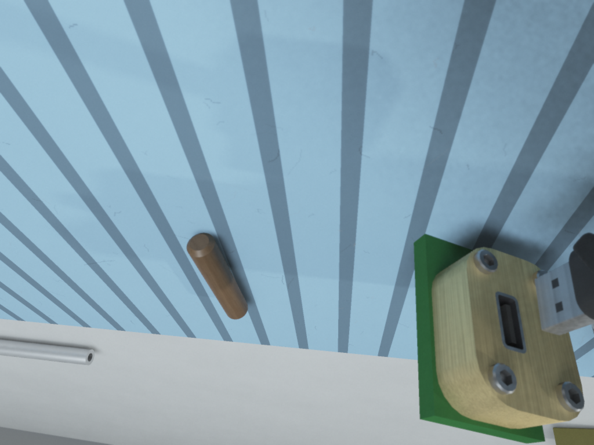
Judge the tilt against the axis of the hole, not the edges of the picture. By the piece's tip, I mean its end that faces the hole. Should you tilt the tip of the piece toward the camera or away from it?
toward
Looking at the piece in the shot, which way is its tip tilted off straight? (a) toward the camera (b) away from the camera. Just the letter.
b
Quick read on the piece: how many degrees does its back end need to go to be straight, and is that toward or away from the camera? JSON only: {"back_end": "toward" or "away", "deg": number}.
{"back_end": "away", "deg": 6}
